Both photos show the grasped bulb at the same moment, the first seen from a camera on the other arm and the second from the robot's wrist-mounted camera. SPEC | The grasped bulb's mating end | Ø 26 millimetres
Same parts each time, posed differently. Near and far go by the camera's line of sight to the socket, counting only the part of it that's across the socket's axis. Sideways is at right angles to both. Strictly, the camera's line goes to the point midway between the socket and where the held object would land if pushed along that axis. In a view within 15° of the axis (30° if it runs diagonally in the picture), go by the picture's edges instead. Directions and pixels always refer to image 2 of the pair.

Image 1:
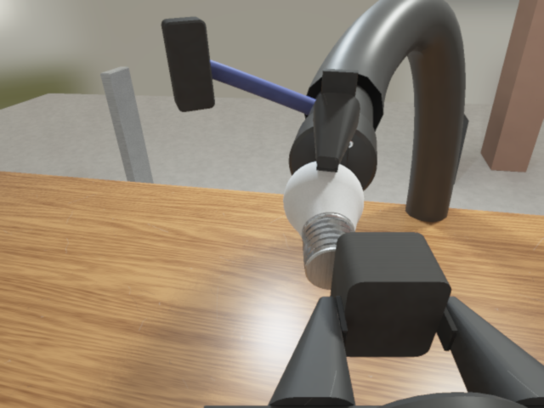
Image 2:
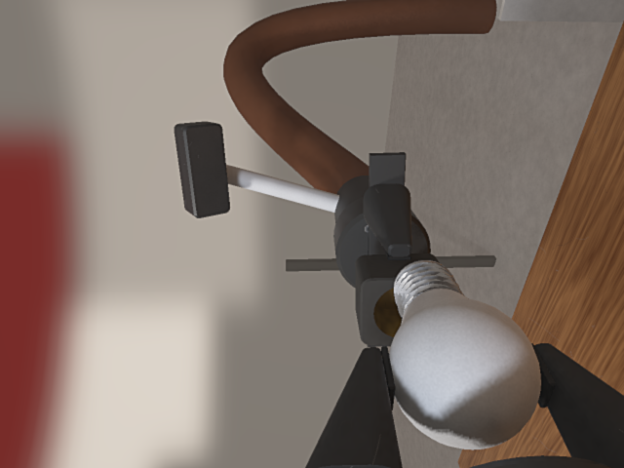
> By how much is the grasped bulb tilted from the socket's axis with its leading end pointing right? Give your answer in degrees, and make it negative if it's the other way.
2
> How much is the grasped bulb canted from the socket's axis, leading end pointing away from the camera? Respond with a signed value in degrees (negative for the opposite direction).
-1
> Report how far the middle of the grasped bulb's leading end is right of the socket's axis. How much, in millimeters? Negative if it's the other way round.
12

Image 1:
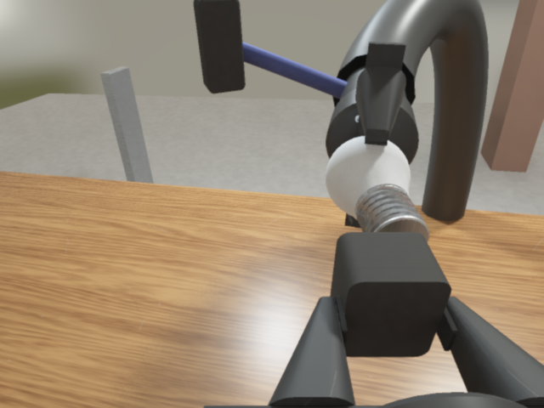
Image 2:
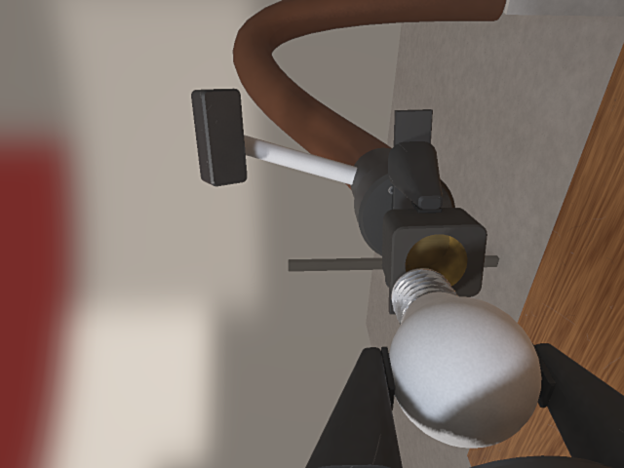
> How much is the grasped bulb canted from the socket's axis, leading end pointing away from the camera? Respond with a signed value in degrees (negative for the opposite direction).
3
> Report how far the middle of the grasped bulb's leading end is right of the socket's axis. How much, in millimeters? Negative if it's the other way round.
-12

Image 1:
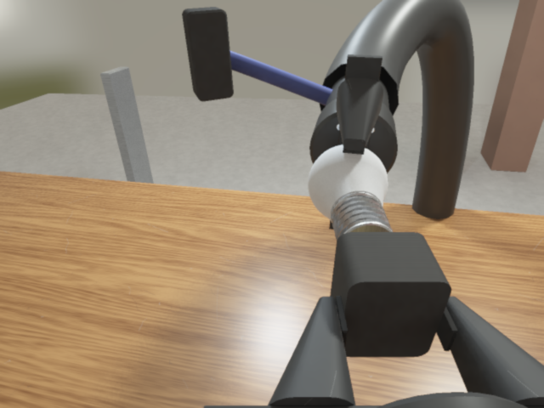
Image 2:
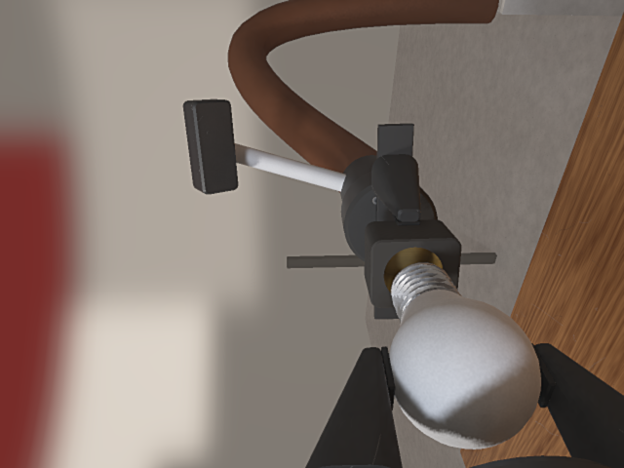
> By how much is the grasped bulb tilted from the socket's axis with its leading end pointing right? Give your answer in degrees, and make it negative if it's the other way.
0
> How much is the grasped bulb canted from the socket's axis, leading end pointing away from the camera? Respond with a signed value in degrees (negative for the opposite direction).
0
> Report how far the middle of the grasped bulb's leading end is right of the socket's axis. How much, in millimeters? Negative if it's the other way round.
0

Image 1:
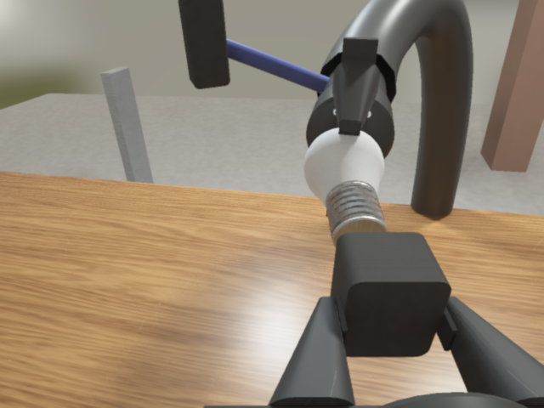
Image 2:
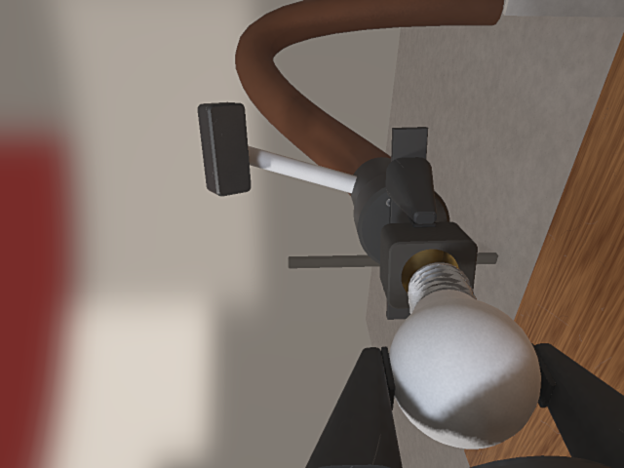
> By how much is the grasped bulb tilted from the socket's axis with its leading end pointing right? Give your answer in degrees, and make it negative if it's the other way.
7

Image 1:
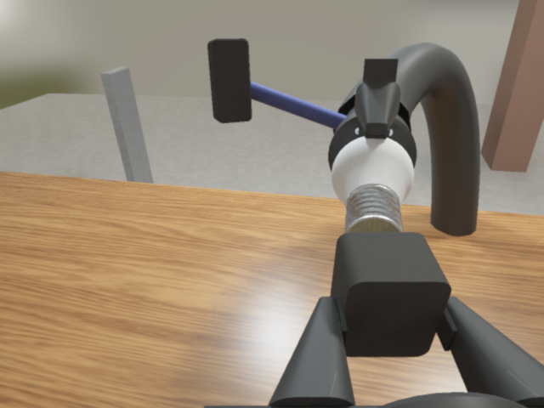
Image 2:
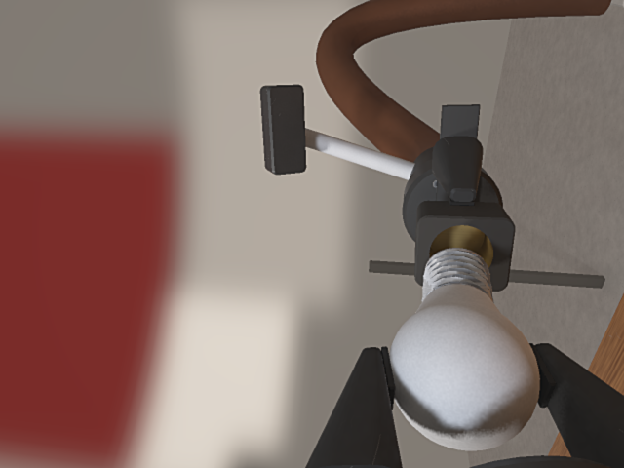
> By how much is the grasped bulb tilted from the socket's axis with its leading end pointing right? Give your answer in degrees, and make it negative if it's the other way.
6
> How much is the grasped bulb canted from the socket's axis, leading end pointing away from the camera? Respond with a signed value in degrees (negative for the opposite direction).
-10
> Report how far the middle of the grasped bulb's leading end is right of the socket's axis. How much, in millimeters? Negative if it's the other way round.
-4

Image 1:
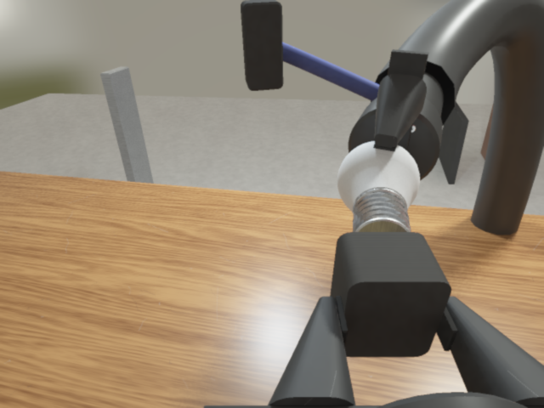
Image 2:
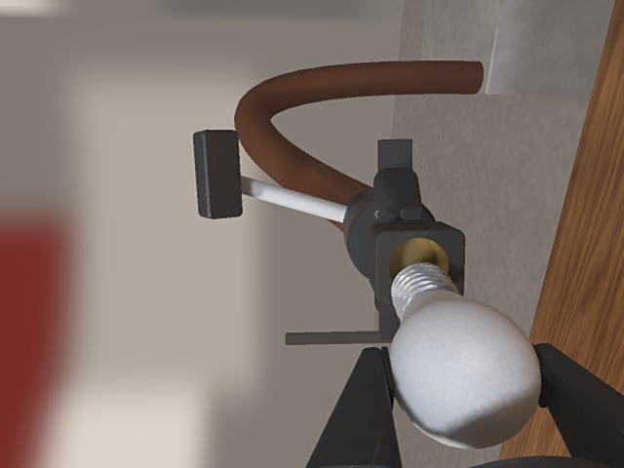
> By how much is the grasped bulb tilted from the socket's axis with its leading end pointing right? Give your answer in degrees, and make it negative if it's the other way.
0
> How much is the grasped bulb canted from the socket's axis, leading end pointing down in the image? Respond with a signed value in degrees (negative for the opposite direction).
-11
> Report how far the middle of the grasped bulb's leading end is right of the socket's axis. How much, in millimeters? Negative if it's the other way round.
-2
